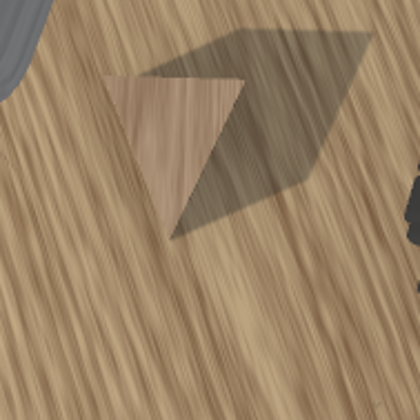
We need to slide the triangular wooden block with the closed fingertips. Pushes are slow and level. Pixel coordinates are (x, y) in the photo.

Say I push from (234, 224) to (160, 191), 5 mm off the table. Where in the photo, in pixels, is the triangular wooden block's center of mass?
(172, 135)

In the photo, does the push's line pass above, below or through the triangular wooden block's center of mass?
Below it

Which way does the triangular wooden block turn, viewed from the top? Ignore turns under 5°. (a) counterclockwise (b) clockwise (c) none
b
